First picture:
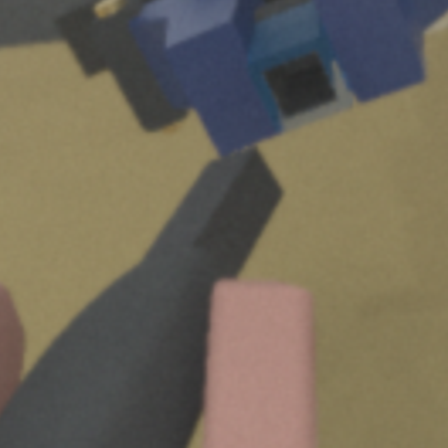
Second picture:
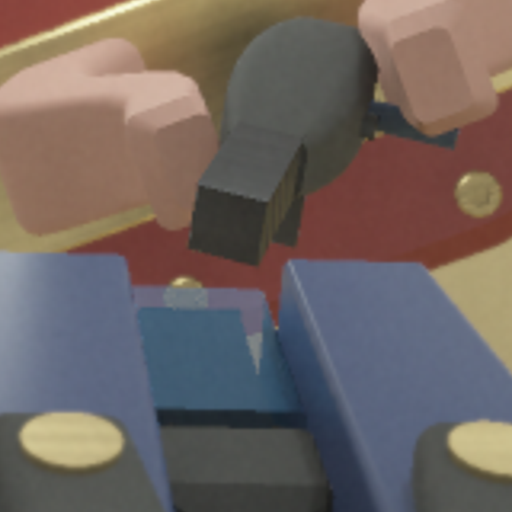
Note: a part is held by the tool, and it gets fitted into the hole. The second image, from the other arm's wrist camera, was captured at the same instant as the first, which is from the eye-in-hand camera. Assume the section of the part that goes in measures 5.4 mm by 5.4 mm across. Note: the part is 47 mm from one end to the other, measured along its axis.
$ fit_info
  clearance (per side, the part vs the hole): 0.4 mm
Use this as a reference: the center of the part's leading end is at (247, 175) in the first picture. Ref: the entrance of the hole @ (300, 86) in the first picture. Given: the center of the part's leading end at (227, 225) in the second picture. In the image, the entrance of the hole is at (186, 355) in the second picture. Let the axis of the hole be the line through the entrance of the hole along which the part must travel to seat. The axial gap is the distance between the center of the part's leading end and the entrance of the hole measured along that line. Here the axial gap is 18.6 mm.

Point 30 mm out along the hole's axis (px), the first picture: (302, 226)
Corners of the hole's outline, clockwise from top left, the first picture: (263, 72), (315, 52), (336, 99), (285, 119)
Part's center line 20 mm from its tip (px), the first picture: (154, 328)
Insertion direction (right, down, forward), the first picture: [0.01, -0.62, 0.78]
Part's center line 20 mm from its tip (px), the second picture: (279, 137)
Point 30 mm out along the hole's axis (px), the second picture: (142, 170)
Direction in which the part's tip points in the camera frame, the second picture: [-0.31, 0.20, -0.93]
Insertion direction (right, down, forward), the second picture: [0.04, 0.25, -0.97]
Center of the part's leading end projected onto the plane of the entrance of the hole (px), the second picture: (267, 348)
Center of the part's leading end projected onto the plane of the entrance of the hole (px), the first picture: (255, 97)

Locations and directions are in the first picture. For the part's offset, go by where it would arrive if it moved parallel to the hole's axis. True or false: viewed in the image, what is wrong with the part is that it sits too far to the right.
False

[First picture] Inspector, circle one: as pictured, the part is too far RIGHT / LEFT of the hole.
Left

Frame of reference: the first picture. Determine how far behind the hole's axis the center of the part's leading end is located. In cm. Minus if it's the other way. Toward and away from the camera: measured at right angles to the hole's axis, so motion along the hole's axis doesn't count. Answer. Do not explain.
0.17

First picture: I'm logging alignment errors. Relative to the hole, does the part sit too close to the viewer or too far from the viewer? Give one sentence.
It sits too far from the viewer.

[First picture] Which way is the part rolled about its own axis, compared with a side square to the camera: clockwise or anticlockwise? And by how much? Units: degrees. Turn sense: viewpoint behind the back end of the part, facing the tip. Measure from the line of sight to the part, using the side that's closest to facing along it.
Clockwise, 34 degrees

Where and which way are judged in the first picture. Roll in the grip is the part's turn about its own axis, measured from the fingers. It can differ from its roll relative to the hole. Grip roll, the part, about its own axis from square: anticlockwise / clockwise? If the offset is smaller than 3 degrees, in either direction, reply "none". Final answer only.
Anticlockwise

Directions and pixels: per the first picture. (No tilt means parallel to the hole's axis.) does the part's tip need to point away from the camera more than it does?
yes

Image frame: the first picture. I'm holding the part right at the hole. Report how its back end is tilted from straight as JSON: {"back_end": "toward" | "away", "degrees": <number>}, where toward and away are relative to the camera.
{"back_end": "away", "degrees": 10}

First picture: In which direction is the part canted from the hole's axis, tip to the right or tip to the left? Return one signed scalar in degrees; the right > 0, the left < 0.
18

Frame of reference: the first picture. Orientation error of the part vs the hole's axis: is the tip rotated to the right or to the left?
Right

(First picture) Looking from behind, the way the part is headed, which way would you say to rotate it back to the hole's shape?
Clockwise.

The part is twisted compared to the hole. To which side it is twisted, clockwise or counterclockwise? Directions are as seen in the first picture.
Counterclockwise

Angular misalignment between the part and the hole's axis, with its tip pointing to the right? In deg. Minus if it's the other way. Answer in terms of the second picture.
-19
